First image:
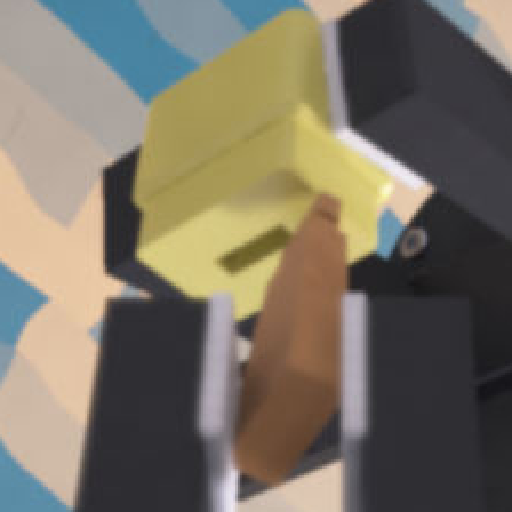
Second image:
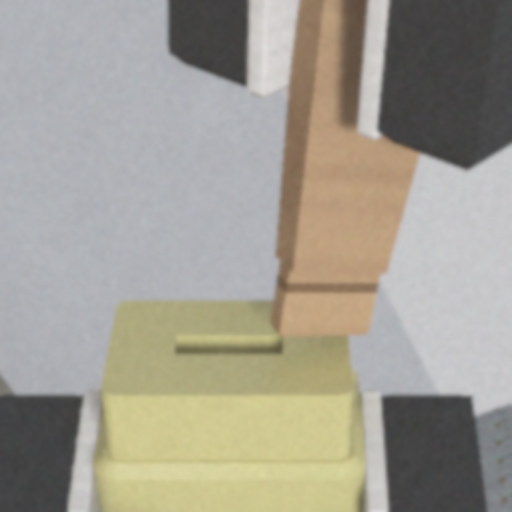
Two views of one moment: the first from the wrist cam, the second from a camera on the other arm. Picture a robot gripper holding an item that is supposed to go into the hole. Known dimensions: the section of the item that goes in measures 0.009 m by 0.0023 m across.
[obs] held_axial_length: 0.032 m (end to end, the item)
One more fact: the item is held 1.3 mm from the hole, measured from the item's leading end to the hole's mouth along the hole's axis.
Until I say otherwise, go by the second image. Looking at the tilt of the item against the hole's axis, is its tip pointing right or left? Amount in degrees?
Left, 9 degrees

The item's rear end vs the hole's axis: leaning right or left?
Right

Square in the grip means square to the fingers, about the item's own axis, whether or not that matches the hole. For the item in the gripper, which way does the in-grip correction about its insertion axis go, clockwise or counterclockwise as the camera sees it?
counterclockwise

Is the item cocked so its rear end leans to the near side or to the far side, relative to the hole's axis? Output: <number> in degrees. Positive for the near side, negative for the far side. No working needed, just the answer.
-12

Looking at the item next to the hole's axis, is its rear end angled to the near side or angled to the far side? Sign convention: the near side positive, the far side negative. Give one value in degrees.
-12

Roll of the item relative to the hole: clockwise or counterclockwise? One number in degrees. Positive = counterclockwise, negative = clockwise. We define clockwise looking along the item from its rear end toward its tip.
22

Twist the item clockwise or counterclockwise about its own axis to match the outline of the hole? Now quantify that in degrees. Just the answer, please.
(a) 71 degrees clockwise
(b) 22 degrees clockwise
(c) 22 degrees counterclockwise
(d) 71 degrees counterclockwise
b
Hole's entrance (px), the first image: (255, 250)
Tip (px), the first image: (311, 225)
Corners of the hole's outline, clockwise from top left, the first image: (212, 261), (280, 223), (299, 239), (232, 276)
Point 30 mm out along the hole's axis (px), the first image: (231, 491)
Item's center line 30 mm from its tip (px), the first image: (285, 413)
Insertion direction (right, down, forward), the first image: [0.04, -0.79, 0.61]
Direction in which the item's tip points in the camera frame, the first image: [0.06, -0.60, 0.80]
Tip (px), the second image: (319, 331)
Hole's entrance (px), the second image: (229, 344)
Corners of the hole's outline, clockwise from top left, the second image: (176, 335), (282, 335), (282, 354), (174, 354)
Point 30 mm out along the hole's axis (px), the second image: (217, 18)
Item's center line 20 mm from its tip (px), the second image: (358, 110)
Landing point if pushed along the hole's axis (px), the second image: (318, 342)
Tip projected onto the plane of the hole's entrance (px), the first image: (311, 216)
